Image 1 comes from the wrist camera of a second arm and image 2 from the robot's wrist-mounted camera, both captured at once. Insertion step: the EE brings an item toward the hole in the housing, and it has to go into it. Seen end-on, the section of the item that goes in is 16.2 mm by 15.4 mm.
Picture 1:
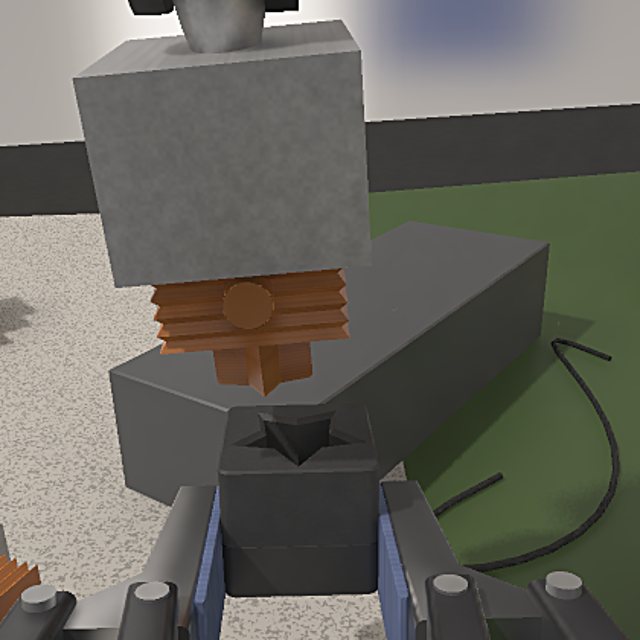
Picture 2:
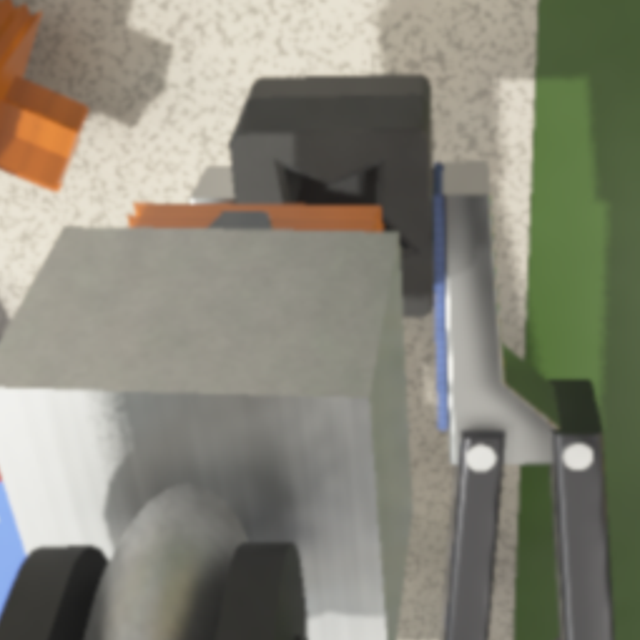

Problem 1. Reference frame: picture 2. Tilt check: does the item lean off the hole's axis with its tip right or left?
right
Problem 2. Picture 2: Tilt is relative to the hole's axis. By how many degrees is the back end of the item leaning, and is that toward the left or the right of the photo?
2°, toward the left.
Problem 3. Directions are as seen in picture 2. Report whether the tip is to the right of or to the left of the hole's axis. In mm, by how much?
5.2 mm left
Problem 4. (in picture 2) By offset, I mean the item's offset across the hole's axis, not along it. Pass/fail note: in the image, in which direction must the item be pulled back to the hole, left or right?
Right
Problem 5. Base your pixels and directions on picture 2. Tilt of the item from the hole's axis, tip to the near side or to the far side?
near side
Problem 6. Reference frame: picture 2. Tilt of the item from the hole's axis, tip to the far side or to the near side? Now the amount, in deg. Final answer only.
8° to the near side
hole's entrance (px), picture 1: (297, 434)
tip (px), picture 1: (265, 374)
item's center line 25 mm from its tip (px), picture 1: (249, 235)
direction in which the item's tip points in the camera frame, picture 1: [0.09, 0.88, 0.46]
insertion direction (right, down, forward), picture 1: [0.02, 0.94, 0.34]
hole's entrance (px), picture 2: (334, 229)
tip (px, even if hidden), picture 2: (287, 258)
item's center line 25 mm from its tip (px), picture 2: (252, 376)
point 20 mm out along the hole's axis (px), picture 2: (322, 294)
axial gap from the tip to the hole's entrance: 11.2 mm
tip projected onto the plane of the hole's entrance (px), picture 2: (295, 224)
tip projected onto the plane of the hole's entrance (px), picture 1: (268, 433)
